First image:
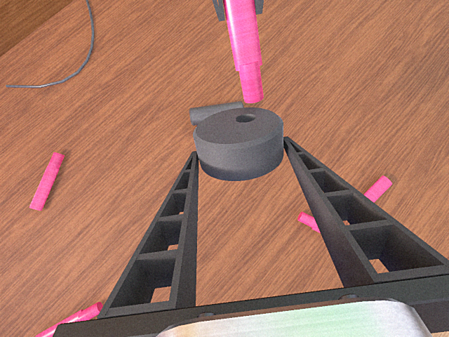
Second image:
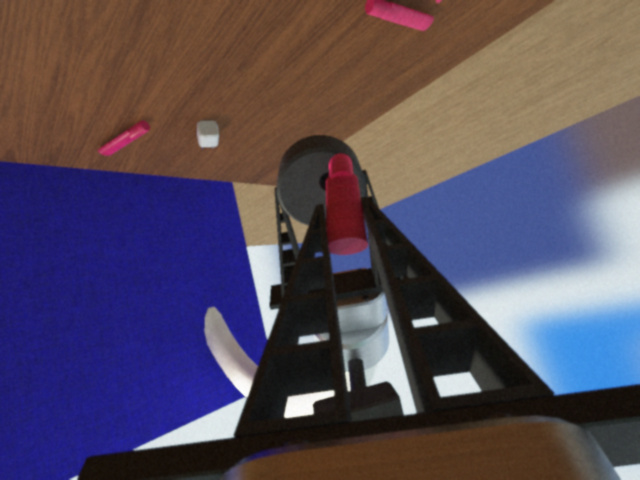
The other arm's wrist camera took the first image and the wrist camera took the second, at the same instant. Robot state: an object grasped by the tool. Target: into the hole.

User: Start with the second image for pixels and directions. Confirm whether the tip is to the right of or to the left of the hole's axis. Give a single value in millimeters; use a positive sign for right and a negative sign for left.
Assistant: 7.9
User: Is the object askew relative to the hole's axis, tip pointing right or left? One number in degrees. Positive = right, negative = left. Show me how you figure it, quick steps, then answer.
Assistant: Tip at (340, 164)
50 mm back along its center line: (344, 212)
If it were straight, that would be at (352, 211)
The difference has a component of 8.2 px left
At about 2.36 px/mm, that's 8.2 / 2.36 = 3.5 mm
Its rear end leans asin(3.5 / 50) = 4° that way, so its tip points right
Final answer: 4
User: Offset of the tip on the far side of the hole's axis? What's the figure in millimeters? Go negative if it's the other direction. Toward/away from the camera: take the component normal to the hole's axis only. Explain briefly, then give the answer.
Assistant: The second image: tip at (340, 164), hole at (329, 181)
The first image: tip at (254, 99), hole at (245, 118)
Let g be the gap along the axis, d the offset away from the second image's camera, and s the offset to the right in the second image
s ≈ 7.9 mm
In the second image it looks -8.5 mm out along the axis: 0.45 g + 0.89 d - 0.04 s = -8.5
In the first image it looks 10.7 mm out along the axis: 0.92 g - 0.38 d + 0.04 s = 10.7
Solving: g = 6.2 mm, d = -12.3 mm
Final answer: -12.3
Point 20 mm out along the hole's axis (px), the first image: (241, 84)
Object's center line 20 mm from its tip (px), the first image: (248, 66)
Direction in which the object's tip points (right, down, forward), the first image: [0.22, 0.81, 0.55]
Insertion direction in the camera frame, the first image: [0.15, 0.81, 0.56]
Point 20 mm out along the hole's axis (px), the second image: (332, 198)
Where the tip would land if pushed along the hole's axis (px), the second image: (339, 159)
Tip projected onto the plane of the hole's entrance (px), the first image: (254, 108)
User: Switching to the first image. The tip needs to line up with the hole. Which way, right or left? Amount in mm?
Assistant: 6.2 mm left
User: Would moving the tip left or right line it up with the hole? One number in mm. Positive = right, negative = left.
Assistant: -6.2
